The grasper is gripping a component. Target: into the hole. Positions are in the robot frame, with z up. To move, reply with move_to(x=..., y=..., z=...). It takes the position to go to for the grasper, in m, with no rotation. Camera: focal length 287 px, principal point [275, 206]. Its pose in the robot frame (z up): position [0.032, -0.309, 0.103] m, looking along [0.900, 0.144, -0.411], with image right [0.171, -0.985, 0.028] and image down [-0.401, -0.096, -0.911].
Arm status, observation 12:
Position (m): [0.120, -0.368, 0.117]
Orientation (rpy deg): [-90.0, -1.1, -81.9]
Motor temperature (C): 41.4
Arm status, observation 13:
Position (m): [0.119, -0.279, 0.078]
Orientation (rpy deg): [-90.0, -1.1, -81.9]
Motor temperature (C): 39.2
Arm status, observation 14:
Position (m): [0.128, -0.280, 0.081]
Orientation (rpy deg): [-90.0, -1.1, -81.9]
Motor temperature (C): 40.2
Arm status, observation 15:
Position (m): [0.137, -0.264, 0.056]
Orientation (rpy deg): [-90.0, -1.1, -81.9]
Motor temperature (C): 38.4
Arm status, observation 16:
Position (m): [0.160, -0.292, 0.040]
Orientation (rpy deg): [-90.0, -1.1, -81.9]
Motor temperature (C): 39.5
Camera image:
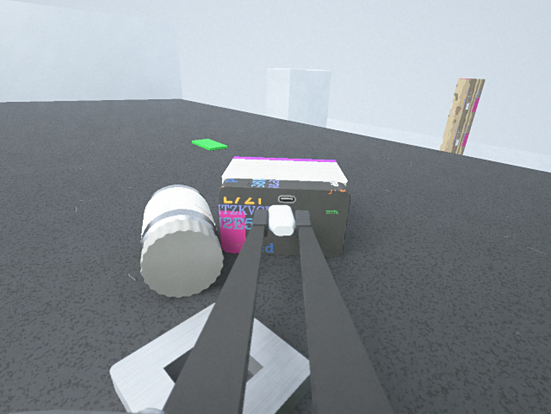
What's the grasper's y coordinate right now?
-0.292 m
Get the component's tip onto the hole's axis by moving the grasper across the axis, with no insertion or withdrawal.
move_to(x=0.161, y=-0.296, z=0.042)
